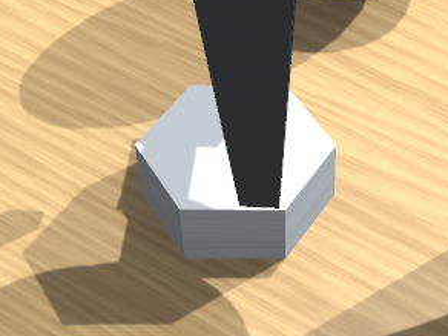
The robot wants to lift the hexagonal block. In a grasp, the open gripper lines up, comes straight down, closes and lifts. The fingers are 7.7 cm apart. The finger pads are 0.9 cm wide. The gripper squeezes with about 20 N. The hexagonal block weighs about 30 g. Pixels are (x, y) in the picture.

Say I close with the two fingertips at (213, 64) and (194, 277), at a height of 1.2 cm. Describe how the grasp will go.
It's held firmly, and lifts cleanly.
